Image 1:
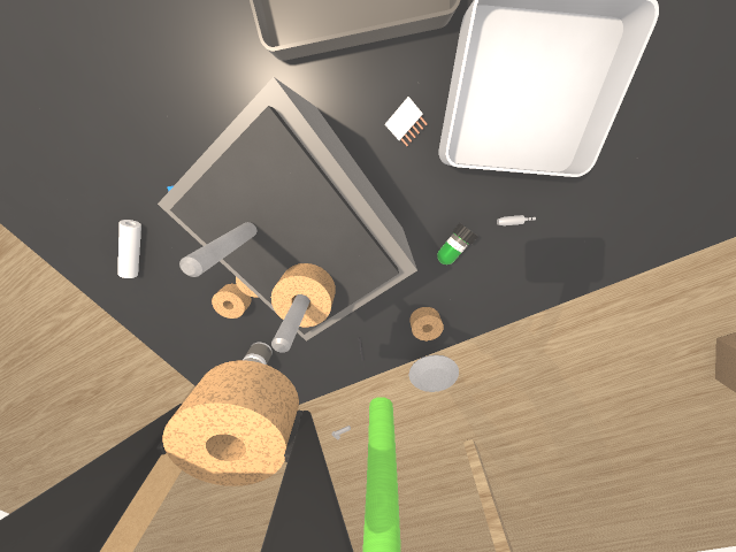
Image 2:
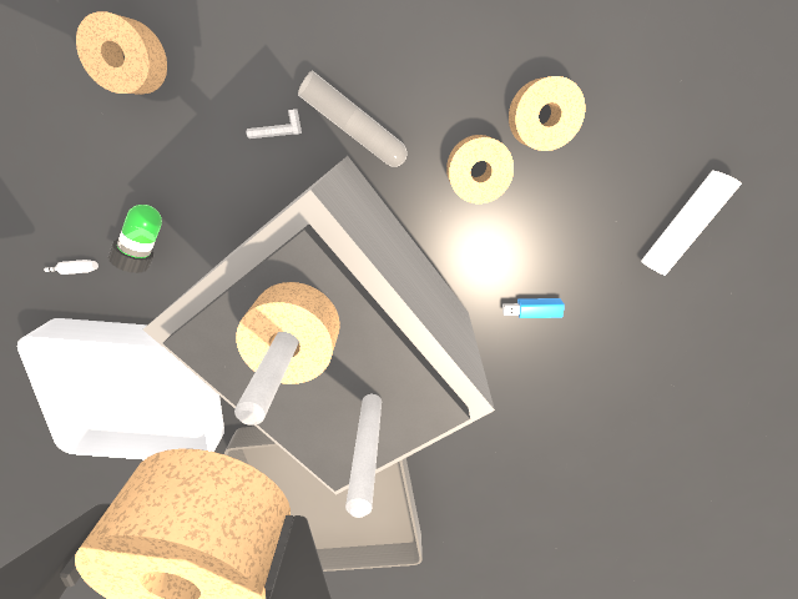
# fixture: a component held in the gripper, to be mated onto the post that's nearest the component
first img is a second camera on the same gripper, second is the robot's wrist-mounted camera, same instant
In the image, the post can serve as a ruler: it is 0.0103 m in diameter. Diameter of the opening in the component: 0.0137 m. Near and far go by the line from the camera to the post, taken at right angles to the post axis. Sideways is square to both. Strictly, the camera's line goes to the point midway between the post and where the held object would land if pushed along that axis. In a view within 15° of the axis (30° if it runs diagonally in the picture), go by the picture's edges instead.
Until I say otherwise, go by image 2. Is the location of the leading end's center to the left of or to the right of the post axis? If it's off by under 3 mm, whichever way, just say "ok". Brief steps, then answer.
Leading end at (214, 499), post at (247, 417)
Gap along the axis ≈ 31.6 mm
Pushed straight on, it lands at (254, 417)
Its miss has a component of 5.8 px to the right
Scale that way ≈ 3.04 px/mm
Offset = 5.8 / 3.04 = 1.9 mm
=> ok
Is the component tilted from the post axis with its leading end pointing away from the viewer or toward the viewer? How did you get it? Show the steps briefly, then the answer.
If it were straight, the component would be seen about 56° from end-on
It's seen about 62° from end-on
Its rear end leans 62 - 56 = 6° away from the viewer, so its leading end points toward the viewer
=> toward
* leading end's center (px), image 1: (249, 399)
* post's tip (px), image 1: (279, 347)
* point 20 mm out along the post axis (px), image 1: (265, 377)
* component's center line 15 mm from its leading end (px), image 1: (233, 432)
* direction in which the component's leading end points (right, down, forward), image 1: [-0.03, -0.36, 0.93]
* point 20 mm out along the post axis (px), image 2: (223, 465)
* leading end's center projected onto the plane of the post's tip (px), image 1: (275, 348)
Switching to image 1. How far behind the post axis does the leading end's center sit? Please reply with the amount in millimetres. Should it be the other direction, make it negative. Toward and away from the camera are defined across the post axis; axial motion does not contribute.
+1.3
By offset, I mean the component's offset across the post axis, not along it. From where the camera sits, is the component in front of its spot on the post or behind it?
behind
